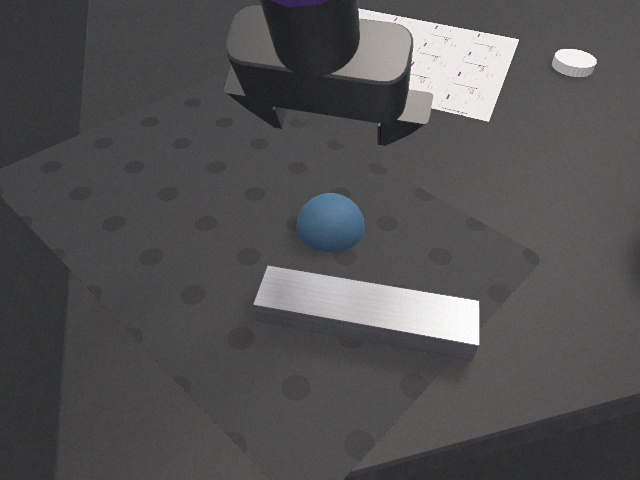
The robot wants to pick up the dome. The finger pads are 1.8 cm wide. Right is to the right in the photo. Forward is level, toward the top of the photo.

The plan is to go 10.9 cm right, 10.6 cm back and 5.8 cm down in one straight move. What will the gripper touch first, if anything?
Nothing
